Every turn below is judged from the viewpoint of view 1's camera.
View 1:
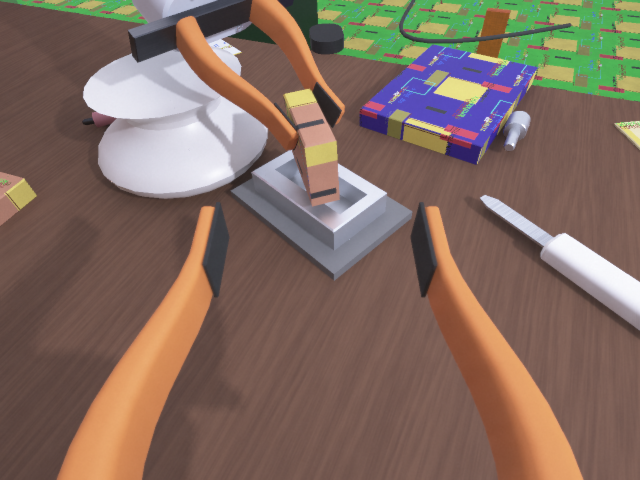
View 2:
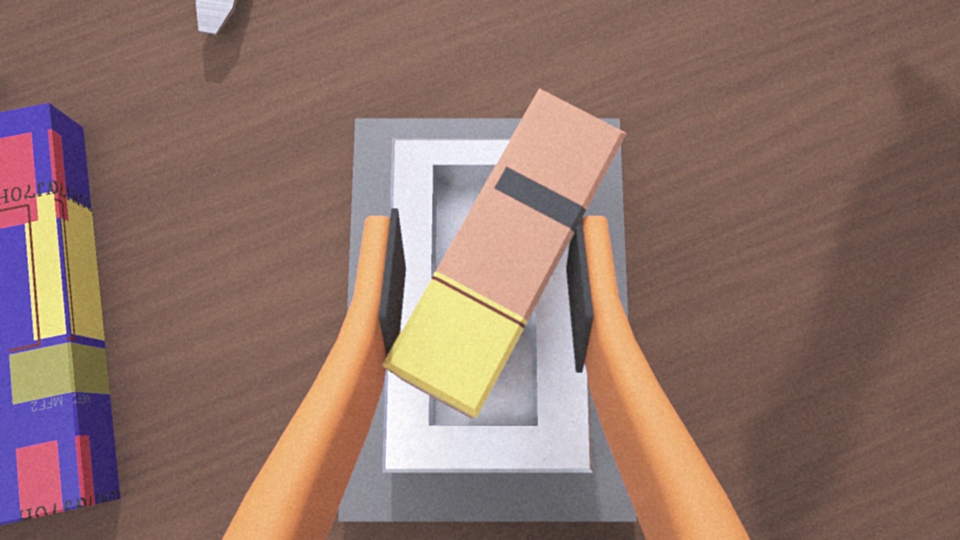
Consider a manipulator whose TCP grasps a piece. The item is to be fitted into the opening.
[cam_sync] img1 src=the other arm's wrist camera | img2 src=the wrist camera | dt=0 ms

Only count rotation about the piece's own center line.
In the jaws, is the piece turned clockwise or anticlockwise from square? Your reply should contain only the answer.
clockwise
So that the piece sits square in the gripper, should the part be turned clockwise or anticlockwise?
anticlockwise
